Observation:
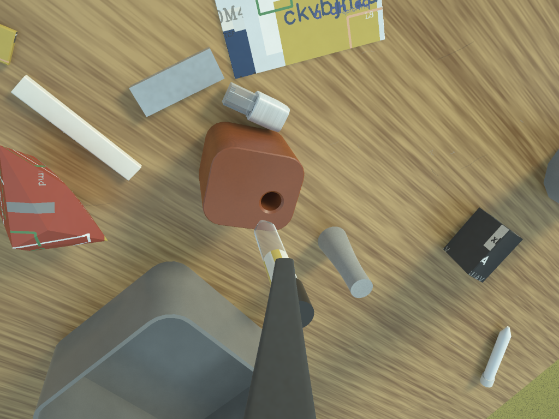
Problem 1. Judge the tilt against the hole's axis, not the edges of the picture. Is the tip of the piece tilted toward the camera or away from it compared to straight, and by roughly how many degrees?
Away from the camera, 2°
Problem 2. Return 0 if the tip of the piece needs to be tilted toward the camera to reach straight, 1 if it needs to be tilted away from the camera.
0
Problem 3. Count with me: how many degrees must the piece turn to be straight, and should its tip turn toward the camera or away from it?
2 degrees, toward the camera.
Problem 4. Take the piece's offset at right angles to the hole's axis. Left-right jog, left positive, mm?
-8.1 mm
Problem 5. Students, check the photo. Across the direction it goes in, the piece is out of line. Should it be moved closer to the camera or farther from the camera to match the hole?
Farther
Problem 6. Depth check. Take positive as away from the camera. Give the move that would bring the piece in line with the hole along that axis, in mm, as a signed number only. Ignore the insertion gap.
+3.3
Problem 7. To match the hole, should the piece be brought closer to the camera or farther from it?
Farther
